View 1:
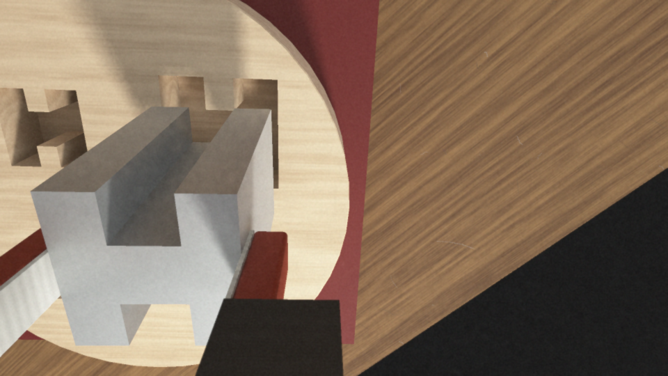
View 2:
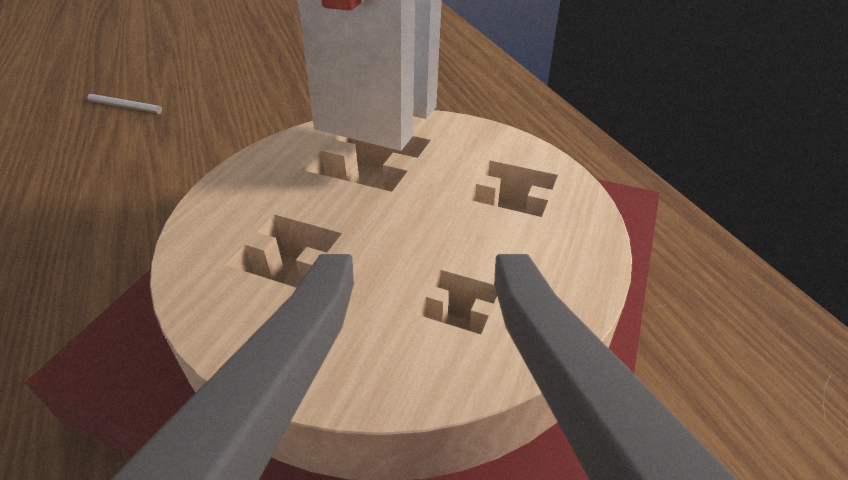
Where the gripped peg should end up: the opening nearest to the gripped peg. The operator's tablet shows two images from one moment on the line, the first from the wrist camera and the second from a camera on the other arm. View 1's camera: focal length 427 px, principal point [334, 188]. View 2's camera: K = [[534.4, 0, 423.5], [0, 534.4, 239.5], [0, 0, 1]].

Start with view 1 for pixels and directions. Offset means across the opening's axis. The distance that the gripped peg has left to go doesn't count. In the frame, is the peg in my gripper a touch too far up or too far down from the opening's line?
down
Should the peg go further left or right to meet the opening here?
left
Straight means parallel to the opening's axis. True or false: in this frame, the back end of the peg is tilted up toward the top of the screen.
False
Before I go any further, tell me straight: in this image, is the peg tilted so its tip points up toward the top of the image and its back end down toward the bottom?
Yes
